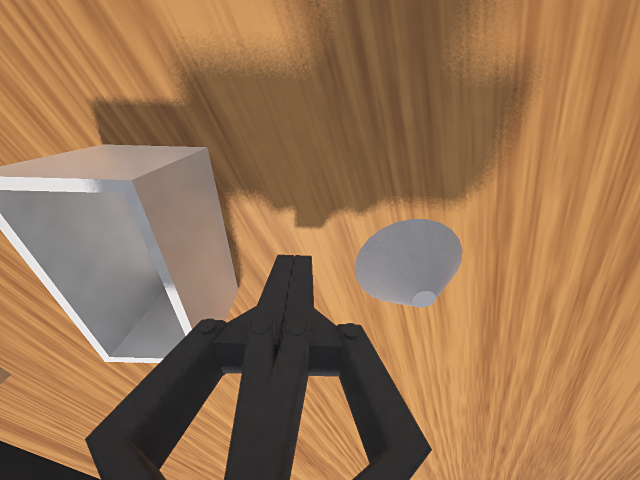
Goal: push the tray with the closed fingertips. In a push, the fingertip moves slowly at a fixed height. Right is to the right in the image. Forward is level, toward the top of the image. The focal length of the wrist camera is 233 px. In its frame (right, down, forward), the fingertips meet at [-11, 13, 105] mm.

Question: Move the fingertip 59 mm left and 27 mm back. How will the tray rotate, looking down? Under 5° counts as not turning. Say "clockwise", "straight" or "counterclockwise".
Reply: clockwise
